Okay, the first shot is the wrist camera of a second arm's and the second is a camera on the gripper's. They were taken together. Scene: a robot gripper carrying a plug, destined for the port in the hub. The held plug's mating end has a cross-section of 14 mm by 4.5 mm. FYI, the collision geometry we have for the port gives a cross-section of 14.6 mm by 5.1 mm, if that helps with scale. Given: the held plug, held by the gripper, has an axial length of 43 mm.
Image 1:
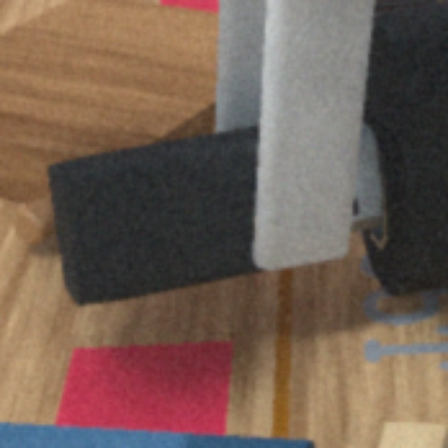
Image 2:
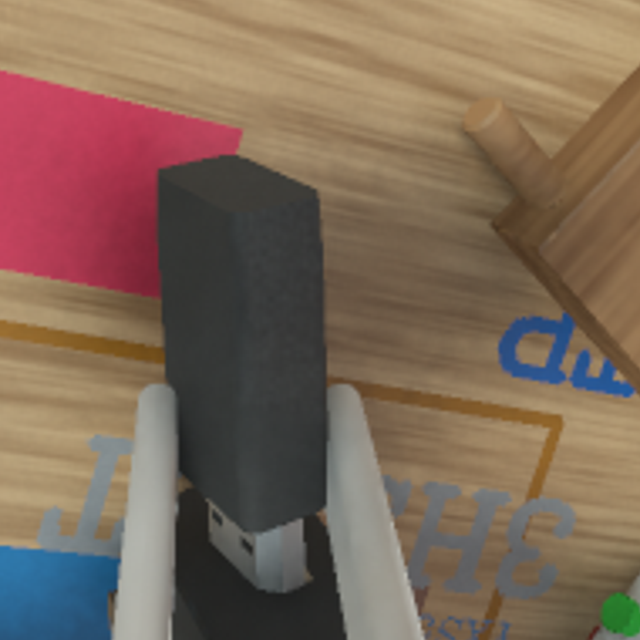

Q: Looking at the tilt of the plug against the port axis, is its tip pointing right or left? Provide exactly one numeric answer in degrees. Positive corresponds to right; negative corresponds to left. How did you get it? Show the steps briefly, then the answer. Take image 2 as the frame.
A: Tip at [251, 559]
30 mm back along its center line: [239, 299]
If it were straight, that would be at [251, 295]
The difference has a component of 12.3 px left
At about 9.9 px/mm, that's 12.3 / 9.9 = 1.2 mm
Its back end leans asin(1.2 / 30) = 2° that way, so its tip points right
=> 2
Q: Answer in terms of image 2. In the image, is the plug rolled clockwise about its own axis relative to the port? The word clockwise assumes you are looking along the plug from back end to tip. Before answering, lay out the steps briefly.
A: Across its tip, its midline runs from [233, 566] to [268, 552]
Matched to the port, that would run from [231, 564] to [270, 554]
So it's rolled about 11° counterclockwise
=> no
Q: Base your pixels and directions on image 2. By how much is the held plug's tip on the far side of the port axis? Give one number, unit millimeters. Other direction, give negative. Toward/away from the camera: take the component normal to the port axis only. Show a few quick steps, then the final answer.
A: Image 2: tip at [251, 559], port at [255, 544]
Image 1: tip at [375, 175], port at [377, 193]
Let g be the gap along the axis, d the offset away from image 2's camera, and s the offset to the right in image 2
s ≈ -0.5 mm
In image 2 it looks -1.5 mm out along the axis: 0.85 g + 0.53 d = -1.5
In image 1 it looks -2.4 mm across the axis (down is positive): 0.67 d - 0.74 s = -2.4
Solving: g = 0.8 mm, d = -4.1 mm
=> -4.1
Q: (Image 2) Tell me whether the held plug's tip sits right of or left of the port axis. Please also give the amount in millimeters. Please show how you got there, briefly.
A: Tip at [251, 559], port at [255, 544]
Gap along the axis ≈ 0.8 mm
Pushed straight in, it lands at [251, 565]
Its miss has a component of 4.3 px left
Scale that way ≈ 9.21 px/mm
Offset = 4.3 / 9.21 = 0.5 mm
=> 0.5 mm left
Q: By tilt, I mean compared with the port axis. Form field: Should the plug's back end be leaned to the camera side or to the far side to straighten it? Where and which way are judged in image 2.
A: The back end should be leaned 2° to the far side.
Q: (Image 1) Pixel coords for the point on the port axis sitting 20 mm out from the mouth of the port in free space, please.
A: [235, 220]
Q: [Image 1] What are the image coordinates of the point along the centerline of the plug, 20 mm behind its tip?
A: [233, 202]
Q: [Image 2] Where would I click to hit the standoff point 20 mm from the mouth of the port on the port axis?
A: [256, 376]
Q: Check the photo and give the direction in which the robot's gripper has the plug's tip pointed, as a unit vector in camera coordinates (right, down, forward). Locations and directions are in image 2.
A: [0.05, 0.96, 0.26]
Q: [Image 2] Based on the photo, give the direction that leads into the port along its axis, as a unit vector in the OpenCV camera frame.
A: [0.01, 0.97, 0.23]
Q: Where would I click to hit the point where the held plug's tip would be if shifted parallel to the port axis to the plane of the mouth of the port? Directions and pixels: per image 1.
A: [380, 174]
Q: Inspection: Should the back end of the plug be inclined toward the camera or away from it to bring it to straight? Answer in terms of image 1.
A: The back end should be inclined 3° away from the camera.
